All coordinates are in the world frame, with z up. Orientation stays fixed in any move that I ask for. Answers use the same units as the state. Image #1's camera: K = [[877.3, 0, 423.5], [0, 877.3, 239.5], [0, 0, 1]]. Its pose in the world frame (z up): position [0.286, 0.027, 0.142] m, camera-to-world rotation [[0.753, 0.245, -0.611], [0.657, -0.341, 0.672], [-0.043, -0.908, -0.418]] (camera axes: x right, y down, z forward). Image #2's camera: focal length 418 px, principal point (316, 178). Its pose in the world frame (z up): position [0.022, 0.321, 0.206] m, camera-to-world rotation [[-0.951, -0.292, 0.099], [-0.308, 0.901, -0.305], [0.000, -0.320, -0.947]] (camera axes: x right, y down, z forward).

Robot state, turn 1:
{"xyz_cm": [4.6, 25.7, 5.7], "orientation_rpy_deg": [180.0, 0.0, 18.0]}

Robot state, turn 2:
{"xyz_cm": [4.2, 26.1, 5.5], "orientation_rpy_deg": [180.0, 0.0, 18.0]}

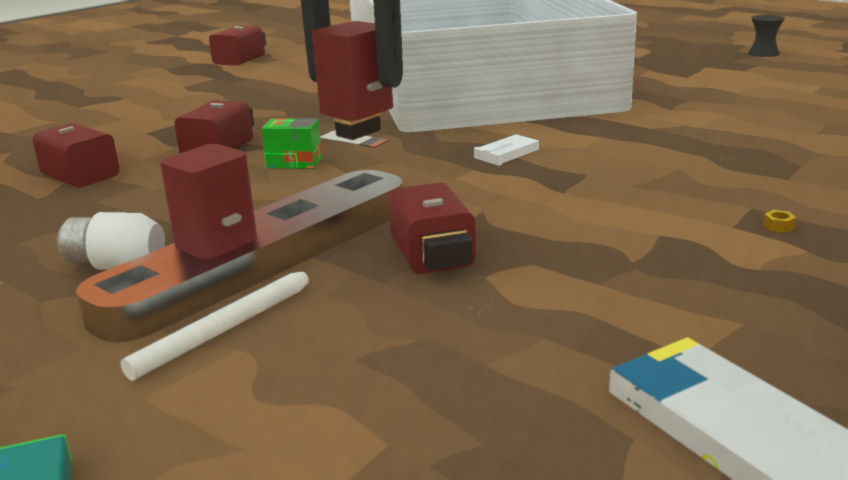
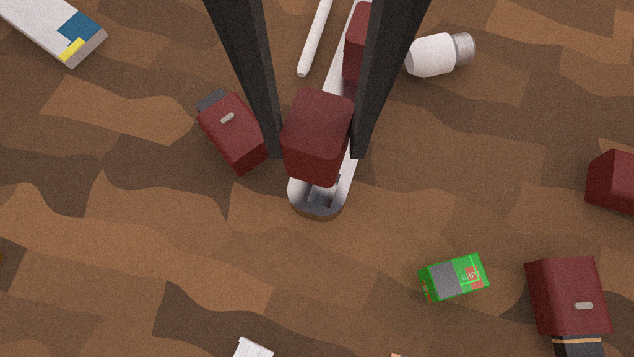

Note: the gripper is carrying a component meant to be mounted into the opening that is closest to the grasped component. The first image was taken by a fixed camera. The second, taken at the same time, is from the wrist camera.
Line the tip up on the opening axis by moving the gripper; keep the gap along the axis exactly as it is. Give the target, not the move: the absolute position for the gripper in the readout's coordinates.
[3.8, 26.3, 5.5]
